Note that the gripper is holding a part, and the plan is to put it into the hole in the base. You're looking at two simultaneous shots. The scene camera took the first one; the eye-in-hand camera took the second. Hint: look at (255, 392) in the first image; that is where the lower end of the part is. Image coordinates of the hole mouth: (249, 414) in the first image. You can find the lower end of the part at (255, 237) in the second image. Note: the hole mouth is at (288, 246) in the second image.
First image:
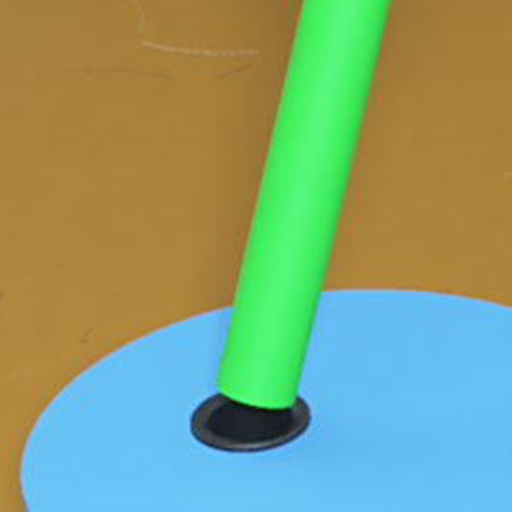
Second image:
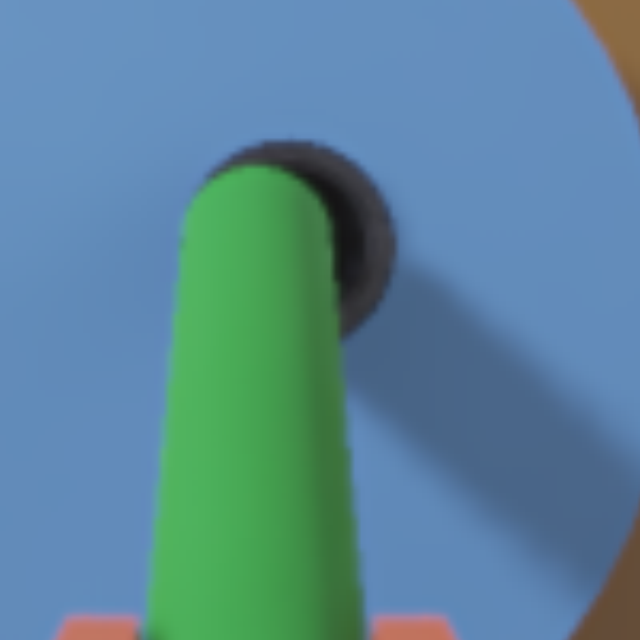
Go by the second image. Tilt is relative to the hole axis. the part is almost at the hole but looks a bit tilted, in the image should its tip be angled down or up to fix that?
its tip should be angled down.

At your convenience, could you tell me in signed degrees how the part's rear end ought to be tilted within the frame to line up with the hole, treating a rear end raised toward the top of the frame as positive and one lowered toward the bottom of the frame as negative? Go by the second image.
+21°

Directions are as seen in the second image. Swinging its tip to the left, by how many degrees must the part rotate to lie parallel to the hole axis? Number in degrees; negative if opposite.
1

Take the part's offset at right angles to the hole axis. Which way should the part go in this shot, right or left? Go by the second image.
It should go right.

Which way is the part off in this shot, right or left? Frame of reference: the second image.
It's off to the left.
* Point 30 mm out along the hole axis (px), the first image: (231, 223)
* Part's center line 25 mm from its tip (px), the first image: (295, 221)
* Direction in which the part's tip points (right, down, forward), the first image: [-0.23, 0.94, 0.25]
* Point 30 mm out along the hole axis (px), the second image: (300, 231)
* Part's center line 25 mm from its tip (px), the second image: (255, 360)
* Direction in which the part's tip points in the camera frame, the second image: [0.00, -0.25, 0.97]
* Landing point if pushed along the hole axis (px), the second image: (255, 239)
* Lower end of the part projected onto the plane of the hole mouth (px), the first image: (258, 422)
